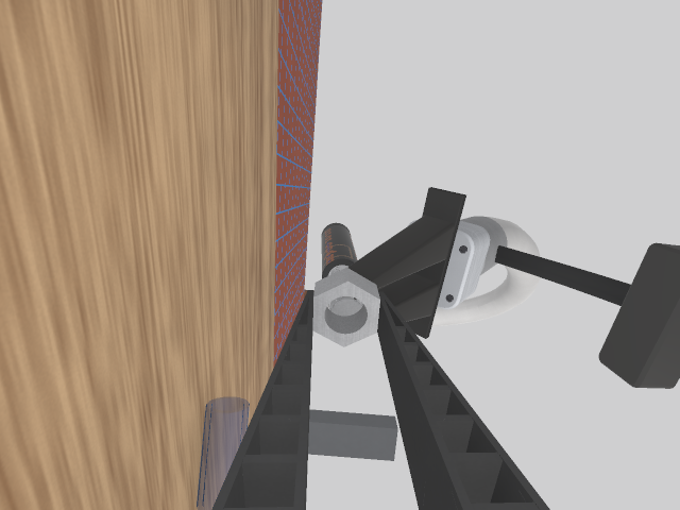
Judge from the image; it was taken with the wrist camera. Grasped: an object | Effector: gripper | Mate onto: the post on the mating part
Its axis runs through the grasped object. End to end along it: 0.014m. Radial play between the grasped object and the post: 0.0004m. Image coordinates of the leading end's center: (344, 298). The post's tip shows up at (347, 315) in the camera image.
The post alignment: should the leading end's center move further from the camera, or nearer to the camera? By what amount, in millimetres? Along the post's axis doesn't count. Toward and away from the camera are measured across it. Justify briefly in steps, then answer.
Leading end at (344, 298), post at (347, 315)
Gap along the axis ≈ 0.7 mm
Pushed straight on, it lands at (344, 298)
Its miss has a component of 17.2 px nearer to the camera
Scale that way ≈ 2.05 px/mm
Offset = 17.2 / 2.05 = 8.4 mm
Final answer: Further, 8.4 mm

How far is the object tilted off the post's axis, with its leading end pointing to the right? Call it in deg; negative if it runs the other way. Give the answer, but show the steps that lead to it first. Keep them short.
Leading end at (344, 298)
10 mm back along its center line: (345, 310)
If it were straight, that would be at (346, 310)
The difference has a component of 0.9 px to the left
At about 2.5 px/mm, that's 0.9 / 2.5 = 0.4 mm
Its tail end leans asin(0.4 / 10) = 2° that way, so its leading end points to the right
Final answer: +2

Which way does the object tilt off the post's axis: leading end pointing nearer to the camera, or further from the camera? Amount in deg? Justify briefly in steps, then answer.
Leading end at (344, 298)
10 mm back along its center line: (345, 310)
If it were straight, that would be at (346, 310)
The difference has a component of 0.3 px further from the camera
At about 2.21 px/mm, that's 0.3 / 2.21 = 0.1 mm
Its tail end leans asin(0.1 / 10) = 1° that way, so its leading end points nearer to the camera
Final answer: Nearer, 1 degree
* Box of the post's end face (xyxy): [330, 300, 363, 329]
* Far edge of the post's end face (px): (349, 329)
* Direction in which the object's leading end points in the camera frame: [-0.02, -0.36, 0.93]
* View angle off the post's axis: 30 degrees
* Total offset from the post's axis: 8.4 mm
